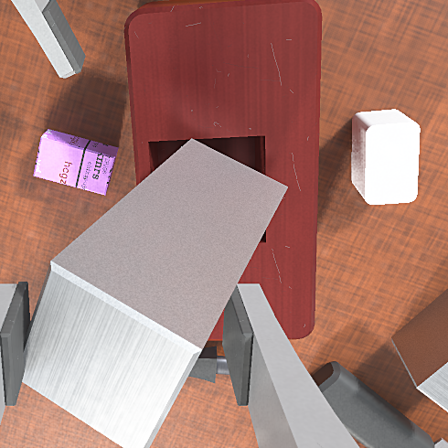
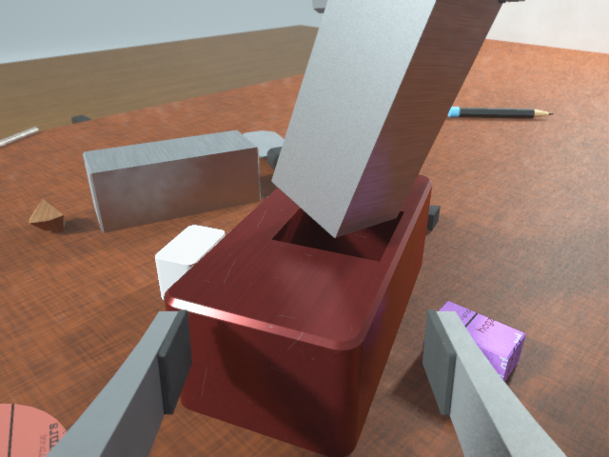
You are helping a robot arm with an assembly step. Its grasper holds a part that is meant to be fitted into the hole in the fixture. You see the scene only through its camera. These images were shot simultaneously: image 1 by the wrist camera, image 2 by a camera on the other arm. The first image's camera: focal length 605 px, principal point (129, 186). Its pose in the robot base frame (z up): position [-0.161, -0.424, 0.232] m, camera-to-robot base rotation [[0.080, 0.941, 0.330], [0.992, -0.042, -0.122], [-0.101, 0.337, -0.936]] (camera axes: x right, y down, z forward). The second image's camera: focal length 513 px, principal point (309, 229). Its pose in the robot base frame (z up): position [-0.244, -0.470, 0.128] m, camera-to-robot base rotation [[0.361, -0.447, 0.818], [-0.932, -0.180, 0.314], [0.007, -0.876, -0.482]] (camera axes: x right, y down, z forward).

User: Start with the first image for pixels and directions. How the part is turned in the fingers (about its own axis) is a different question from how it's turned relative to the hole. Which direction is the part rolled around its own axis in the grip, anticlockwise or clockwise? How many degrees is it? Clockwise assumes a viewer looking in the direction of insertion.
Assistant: 20.1 degrees clockwise
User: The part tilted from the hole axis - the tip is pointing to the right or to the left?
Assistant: right
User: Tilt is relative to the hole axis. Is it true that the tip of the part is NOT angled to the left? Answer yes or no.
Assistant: yes
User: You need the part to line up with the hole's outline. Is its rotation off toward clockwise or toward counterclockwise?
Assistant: It's off toward clockwise.
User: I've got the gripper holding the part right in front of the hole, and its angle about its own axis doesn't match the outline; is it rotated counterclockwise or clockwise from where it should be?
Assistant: It's rotated 25.3° clockwise from where it should be.
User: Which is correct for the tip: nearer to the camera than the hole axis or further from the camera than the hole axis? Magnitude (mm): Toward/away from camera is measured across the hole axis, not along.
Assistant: 1 mm further
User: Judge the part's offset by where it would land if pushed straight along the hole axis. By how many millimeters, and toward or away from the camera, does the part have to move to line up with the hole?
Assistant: 1 mm toward the camera.
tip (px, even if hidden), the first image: (219, 204)
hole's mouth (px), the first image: (208, 193)
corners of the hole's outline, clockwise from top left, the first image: (148, 141), (265, 135), (266, 242), (155, 245)
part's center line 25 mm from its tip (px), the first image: (194, 236)
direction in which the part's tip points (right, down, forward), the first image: [0.40, -0.34, 0.85]
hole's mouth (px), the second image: (341, 224)
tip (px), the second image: (334, 202)
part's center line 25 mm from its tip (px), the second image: (359, 139)
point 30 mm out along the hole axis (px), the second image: (344, 143)
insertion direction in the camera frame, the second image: [-0.01, 0.88, 0.48]
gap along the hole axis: 8 mm
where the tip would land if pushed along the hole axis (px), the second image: (333, 222)
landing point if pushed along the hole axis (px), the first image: (218, 195)
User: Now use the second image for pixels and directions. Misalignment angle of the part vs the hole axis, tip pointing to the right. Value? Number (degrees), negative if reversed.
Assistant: -17.5
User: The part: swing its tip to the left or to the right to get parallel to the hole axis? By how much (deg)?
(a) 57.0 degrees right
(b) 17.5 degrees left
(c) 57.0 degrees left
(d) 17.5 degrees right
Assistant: d
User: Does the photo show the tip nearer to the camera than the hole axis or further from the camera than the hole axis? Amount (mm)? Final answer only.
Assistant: 2 mm further
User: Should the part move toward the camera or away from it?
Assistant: toward
